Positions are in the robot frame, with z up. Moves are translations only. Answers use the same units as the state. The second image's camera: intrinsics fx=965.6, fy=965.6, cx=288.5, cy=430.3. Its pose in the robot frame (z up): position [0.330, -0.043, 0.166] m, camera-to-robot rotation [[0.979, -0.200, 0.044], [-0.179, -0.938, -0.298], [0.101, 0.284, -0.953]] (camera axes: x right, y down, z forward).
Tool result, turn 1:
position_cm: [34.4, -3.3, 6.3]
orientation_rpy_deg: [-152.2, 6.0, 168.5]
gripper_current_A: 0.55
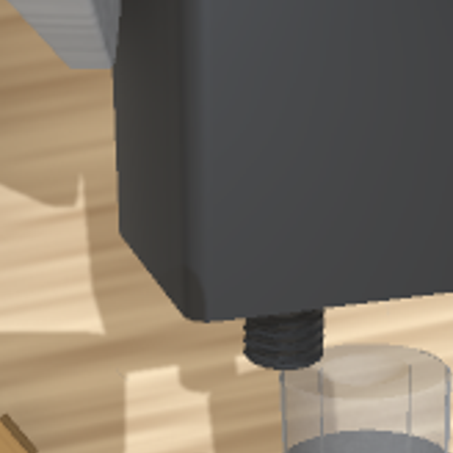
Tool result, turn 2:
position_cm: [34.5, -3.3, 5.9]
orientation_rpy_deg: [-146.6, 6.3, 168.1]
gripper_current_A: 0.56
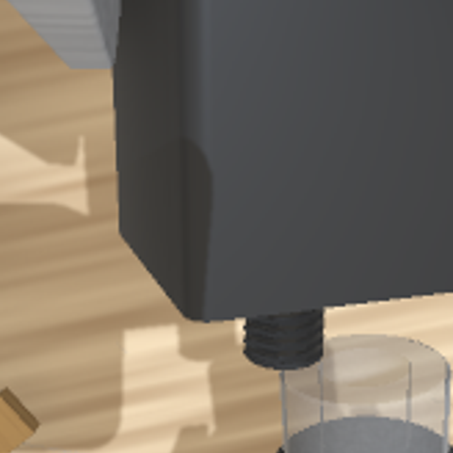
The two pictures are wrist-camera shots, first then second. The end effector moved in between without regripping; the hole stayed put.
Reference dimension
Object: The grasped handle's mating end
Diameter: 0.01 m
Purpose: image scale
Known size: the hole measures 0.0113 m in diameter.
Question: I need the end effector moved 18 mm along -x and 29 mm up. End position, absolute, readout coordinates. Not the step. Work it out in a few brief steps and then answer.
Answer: Now at [34.5, -3.3, 5.9]
Move by [-1.8, 0.0, 2.9]
x: 34.5 - 1.8 = 32.7
y: -3.3 + 0.0 = -3.3
z: 5.9 + 2.9 = 8.8
Answer: [32.7, -3.3, 8.8]

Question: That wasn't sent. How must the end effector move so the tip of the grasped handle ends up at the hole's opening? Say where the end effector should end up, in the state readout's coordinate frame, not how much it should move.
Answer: [35.5, -3.7, 5.8]
